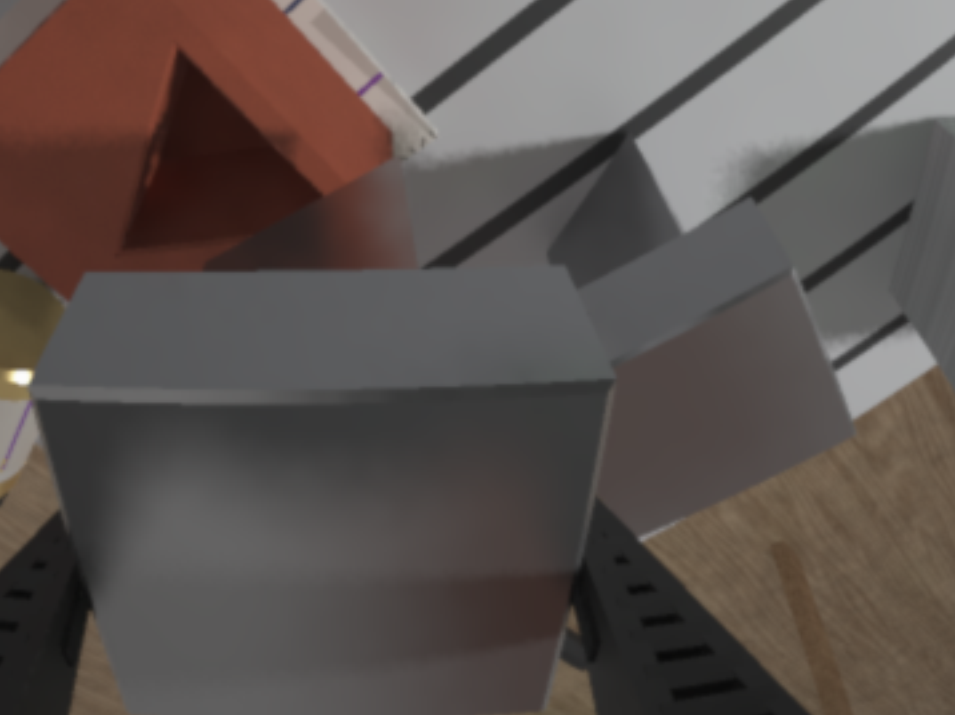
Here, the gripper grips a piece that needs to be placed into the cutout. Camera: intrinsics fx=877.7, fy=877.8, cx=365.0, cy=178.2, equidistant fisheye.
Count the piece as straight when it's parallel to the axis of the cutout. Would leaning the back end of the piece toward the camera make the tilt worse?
Yes
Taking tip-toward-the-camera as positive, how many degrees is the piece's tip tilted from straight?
-9 degrees
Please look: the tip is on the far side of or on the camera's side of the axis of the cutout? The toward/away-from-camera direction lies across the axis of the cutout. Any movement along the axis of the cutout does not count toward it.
far side
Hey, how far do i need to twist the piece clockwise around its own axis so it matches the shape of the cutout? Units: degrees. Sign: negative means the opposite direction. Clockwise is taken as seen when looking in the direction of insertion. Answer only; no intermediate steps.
-39
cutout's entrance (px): [213, 181]
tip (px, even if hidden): [333, 257]
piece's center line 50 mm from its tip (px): [330, 417]
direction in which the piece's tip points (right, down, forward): [-0.02, -0.38, 0.92]
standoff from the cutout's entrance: 0.016 m
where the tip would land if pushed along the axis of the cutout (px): [337, 213]
